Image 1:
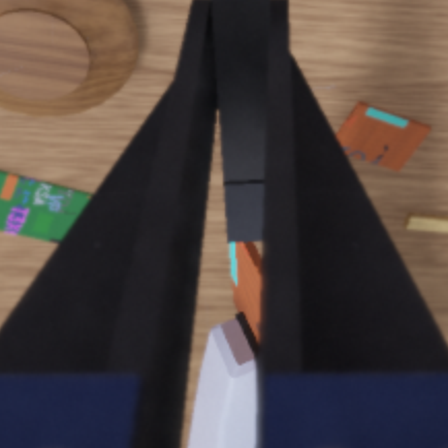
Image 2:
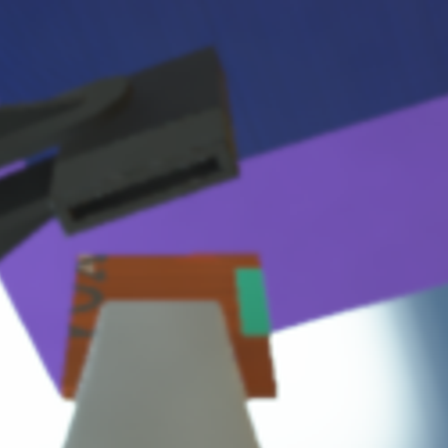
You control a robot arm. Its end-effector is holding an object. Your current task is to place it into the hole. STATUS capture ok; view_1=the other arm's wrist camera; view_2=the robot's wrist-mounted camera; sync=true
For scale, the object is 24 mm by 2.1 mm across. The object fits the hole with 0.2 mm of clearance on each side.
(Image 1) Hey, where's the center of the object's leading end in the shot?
x=255, y=255
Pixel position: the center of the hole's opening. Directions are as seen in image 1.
x=246, y=174
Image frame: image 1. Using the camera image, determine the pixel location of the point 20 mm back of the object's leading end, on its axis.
x=256, y=313
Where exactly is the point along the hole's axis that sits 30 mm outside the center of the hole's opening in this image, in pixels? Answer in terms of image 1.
x=250, y=279
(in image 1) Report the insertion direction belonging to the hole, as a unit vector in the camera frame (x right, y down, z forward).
[0.01, -0.78, -0.62]
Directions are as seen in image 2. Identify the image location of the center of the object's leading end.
x=168, y=260
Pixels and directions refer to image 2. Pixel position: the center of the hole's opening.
x=144, y=189
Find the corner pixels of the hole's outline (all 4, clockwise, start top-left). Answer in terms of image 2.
x=67, y=208, x=216, y=156, x=222, y=170, x=73, y=222
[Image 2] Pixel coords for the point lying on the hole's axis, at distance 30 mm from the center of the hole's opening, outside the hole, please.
x=141, y=283
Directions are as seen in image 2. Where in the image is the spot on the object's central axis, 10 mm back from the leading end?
x=169, y=296
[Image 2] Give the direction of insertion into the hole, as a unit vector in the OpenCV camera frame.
[-0.04, -0.30, 0.95]
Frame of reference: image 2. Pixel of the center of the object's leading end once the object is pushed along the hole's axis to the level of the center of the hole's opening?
x=167, y=174
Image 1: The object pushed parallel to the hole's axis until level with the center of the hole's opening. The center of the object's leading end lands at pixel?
x=251, y=156
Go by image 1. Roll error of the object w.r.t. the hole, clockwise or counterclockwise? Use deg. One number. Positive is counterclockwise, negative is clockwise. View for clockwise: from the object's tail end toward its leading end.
-21
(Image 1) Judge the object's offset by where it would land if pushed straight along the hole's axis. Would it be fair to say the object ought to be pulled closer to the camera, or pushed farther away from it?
pulled
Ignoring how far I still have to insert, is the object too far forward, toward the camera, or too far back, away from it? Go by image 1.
It's too far back.
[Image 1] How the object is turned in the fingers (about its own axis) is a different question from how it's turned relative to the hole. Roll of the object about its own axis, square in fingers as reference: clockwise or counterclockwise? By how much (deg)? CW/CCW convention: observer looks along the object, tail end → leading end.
0°
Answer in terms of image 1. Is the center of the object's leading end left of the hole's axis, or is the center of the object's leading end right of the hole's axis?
right
